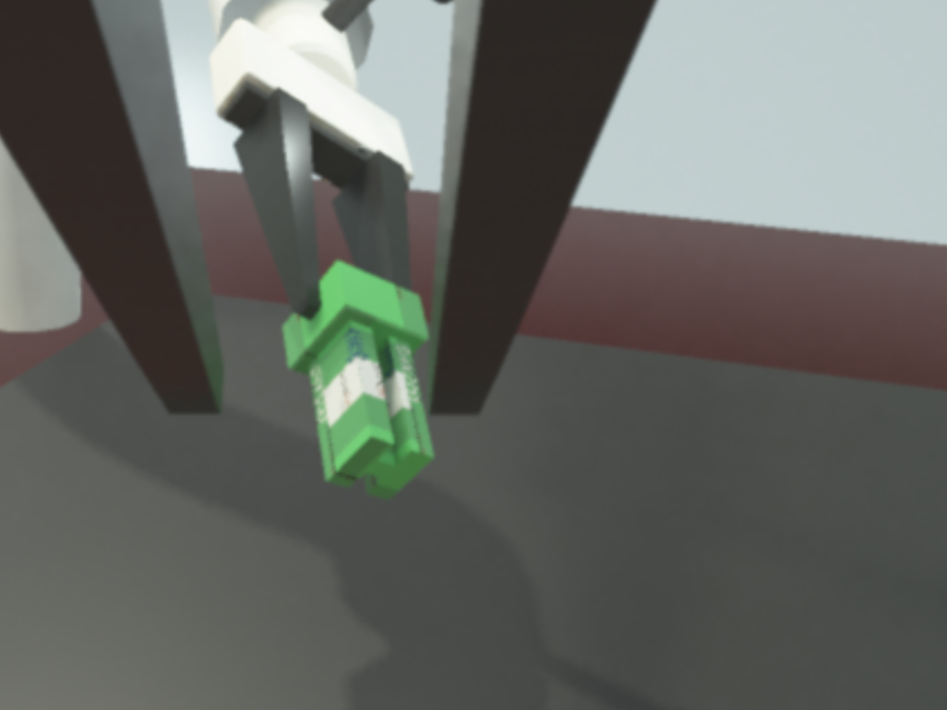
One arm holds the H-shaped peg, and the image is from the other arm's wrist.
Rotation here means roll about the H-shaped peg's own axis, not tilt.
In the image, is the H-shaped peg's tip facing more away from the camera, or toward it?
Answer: toward
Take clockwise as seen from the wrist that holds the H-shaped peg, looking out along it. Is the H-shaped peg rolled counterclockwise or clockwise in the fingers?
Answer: clockwise
